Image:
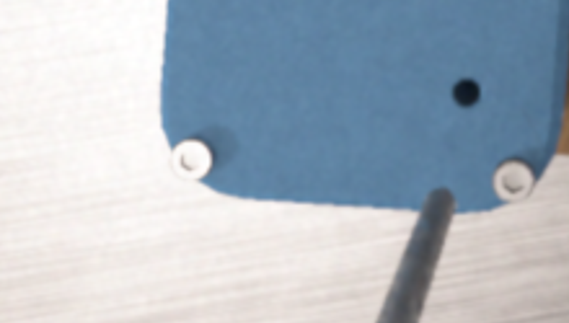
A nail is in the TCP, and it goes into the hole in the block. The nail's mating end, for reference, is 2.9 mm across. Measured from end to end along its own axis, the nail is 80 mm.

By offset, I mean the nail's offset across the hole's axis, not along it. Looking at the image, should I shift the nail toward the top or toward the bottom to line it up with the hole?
Shift it toward the bottom of the image.
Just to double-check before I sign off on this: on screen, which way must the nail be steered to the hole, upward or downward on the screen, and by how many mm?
Downward, 1.9 mm
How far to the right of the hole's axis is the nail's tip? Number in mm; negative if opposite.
2.4
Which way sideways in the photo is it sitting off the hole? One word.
right
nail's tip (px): (445, 189)
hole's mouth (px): (466, 92)
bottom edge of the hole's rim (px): (466, 107)
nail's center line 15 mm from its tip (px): (424, 247)
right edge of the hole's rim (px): (481, 92)
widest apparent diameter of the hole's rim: 28 px
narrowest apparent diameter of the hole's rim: 28 px
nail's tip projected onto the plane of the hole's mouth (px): (485, 77)
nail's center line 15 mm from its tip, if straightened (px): (424, 247)
